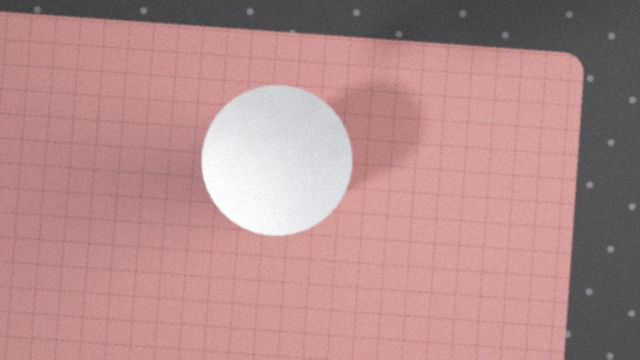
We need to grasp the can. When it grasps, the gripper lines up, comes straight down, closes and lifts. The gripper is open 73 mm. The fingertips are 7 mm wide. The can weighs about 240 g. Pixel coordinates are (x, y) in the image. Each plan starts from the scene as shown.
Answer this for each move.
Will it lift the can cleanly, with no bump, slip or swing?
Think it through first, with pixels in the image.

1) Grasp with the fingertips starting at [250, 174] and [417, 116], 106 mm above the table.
Way in: a finger hits the can at [240, 181].
Answer: No

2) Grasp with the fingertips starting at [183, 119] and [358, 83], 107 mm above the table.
Way in: clear.
The fingers overlap it by 27 mm from their tips.
They meet a corner or a slope.
That's too steep for friction to hold.
Answer: No

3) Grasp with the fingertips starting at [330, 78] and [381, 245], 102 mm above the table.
Way in: clear.
The fingers overlap it by 32 mm from their tips.
They meet a corner or a slope.
That's too steep for friction to hold.
Answer: No

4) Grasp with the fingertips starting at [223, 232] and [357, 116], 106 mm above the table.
Way in: clear.
The fingers overlap it by 28 mm from their tips.
Width at the pads: 52 mm
Once gripped, the pads press on it about 5° from head-on.
Weight: about 240 g
Center of mass: [289, 166], 5 mm horizontally from the middle of where it's gripped
The pads can hold that.
Answer: Yes

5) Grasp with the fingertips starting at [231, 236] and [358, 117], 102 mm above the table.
Way in: clear.
The fingers overlap it by 32 mm from their tips.
Width at the pads: 51 mm
Once gripped, the pads press on it about 5° from head-on.
Weight: about 240 g
Center of mass: [289, 166], 7 mm horizontally from the middle of where it's gripped
The pads can hold that.
Answer: Yes

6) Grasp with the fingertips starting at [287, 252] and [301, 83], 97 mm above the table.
Way in: clear.
The fingers overlap it by 37 mm from their tips.
Width at the pads: 52 mm
Once gripped, the pads press on it about 5° from head-on.
Weight: about 240 g
Center of mass: [289, 166], 5 mm horizontally from the middle of where it's gripped
The pads can hold that.
Answer: Yes

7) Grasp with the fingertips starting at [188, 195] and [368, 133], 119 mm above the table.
Way in: clear.
The fingers overlap it by 15 mm from their tips.
Width at the pads: 52 mm
Once gripped, the pads press on it head-on.
Weight: about 240 g
Center of mass: [289, 166], 2 mm horizontally from the middle of where it's gripped
The pads can hold that.
Answer: Yes

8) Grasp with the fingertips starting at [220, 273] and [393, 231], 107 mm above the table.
Way in: clear.
Between the pads: nothing. They close 8 mm to the side of it.
Answer: No
